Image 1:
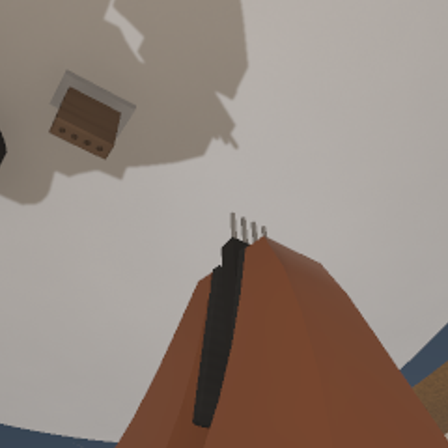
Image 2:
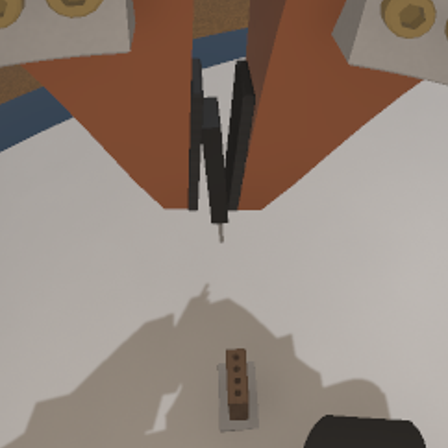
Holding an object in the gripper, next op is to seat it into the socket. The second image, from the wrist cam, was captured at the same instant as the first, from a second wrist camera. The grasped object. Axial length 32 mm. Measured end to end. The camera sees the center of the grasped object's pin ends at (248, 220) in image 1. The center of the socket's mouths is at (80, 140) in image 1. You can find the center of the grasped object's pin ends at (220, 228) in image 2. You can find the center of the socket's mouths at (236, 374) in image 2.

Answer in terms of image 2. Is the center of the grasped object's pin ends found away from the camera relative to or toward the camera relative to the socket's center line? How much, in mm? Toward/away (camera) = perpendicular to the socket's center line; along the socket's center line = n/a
Away, 35.6 mm
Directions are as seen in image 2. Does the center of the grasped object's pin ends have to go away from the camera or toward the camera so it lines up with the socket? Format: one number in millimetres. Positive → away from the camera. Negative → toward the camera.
-35.6
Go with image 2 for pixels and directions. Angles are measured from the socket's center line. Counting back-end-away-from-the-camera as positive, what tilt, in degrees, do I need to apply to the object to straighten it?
3 degrees
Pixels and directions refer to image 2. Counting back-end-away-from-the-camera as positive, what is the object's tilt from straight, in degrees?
-3 degrees
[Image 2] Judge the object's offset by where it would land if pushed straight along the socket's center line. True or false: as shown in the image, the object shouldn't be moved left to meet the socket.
True
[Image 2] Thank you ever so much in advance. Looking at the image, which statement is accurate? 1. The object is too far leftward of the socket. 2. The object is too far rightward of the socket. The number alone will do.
1
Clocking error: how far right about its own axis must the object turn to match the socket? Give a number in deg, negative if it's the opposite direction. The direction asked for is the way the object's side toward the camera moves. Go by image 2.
0
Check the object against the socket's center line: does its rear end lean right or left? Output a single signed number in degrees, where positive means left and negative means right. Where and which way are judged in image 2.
-1
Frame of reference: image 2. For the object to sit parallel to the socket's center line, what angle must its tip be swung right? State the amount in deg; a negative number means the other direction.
+1
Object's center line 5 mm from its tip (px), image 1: (250, 240)
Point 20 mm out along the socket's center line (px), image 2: (233, 320)
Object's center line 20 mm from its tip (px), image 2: (214, 163)
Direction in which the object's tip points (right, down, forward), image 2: [0.13, 0.49, 0.86]
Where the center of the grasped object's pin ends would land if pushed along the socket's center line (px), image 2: (221, 238)
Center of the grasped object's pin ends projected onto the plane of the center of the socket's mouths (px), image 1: (246, 208)
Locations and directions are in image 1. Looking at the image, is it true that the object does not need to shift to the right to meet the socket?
Yes
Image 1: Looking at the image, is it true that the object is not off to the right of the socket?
No
